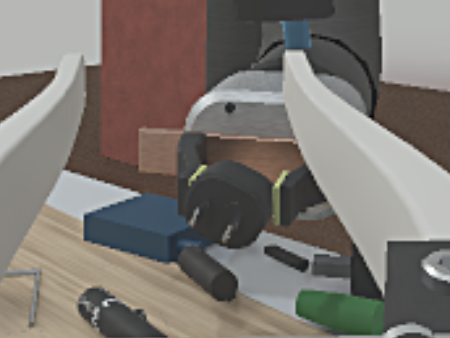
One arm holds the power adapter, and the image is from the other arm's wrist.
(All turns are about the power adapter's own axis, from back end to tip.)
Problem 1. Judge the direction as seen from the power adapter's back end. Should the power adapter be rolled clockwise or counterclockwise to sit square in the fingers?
clockwise

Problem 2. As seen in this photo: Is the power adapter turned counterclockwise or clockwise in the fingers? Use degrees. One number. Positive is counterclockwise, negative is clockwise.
-22

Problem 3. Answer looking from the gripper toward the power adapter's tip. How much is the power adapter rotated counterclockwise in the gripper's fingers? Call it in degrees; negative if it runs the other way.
+22
